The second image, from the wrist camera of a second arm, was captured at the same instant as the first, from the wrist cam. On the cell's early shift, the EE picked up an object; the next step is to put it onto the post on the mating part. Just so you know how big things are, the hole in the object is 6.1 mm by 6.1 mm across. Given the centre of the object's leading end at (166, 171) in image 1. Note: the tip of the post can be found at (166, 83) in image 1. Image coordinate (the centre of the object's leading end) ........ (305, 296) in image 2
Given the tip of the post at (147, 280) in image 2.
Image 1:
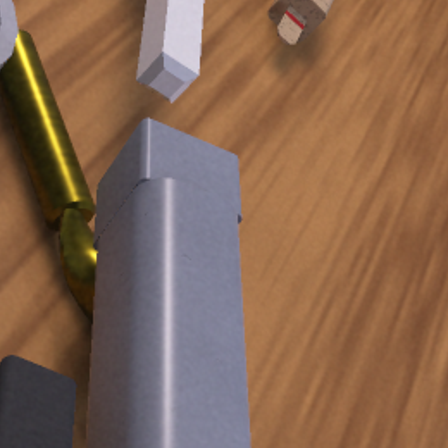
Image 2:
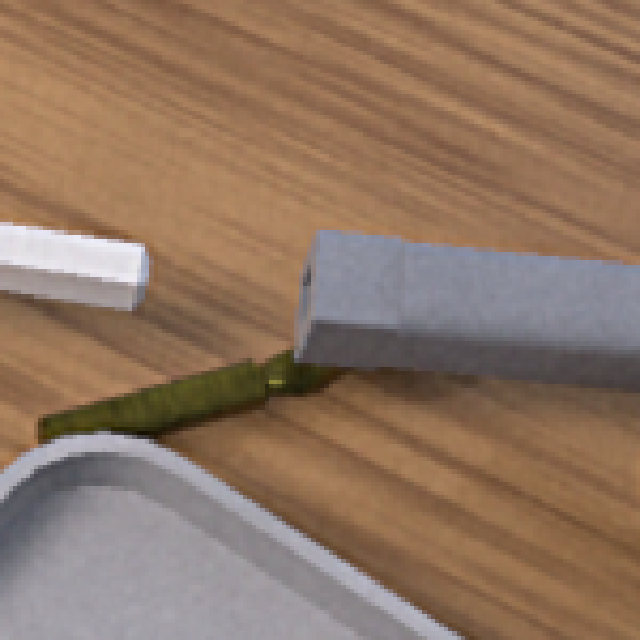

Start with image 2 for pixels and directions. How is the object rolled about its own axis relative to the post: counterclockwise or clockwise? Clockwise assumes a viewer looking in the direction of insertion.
Counterclockwise
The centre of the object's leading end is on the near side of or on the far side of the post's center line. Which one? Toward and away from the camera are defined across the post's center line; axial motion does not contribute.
Near side
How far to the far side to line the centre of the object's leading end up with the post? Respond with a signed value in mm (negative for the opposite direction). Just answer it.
1.5
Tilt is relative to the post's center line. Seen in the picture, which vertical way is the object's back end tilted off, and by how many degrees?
Up, 3°
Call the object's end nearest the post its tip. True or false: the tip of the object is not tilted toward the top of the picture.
True
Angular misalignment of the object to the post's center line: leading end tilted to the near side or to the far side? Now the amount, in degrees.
Near side, 2 deg
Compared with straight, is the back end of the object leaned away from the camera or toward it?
Away from the camera
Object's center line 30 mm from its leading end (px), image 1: (166, 376)
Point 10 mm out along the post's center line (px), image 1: (162, 131)
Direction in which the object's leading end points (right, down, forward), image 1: [0.02, -0.73, 0.68]
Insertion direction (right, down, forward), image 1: [0.07, -0.71, 0.71]
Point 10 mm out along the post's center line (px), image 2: (227, 292)
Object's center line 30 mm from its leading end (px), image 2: (553, 321)
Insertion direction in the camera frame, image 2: [-0.98, -0.17, 0.09]
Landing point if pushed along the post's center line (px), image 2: (149, 271)
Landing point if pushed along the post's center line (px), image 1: (175, 74)
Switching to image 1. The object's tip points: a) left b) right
a
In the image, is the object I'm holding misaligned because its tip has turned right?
No
